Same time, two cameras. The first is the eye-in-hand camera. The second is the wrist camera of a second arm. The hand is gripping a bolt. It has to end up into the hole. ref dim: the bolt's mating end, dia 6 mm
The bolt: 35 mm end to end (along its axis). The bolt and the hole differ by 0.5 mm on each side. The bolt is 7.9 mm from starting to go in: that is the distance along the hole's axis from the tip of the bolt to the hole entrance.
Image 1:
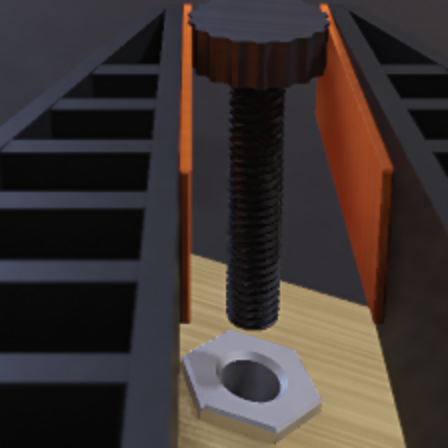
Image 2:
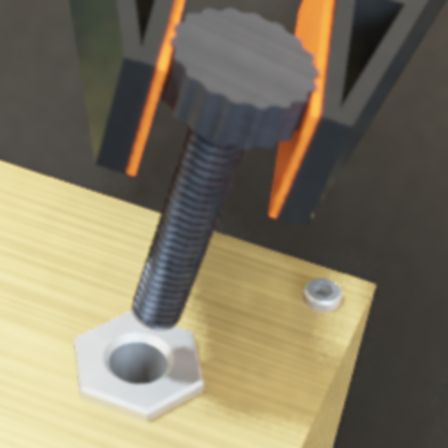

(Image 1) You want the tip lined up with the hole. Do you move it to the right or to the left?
Right
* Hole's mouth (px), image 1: [252, 375]
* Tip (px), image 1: [252, 315]
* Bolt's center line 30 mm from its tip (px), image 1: [257, 65]
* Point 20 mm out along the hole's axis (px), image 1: [288, 223]
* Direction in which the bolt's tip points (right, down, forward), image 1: [0.00, 0.96, 0.29]
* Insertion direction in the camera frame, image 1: [-0.18, 0.94, 0.29]
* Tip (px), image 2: [155, 312]
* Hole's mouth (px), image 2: [138, 358]
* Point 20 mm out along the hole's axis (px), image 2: [148, 229]
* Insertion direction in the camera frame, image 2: [-0.06, 0.63, 0.77]
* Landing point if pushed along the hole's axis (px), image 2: [151, 360]
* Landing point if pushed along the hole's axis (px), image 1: [239, 373]
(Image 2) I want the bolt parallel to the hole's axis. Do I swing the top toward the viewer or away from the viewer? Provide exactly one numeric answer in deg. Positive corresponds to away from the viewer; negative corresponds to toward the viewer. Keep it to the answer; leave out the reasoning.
1
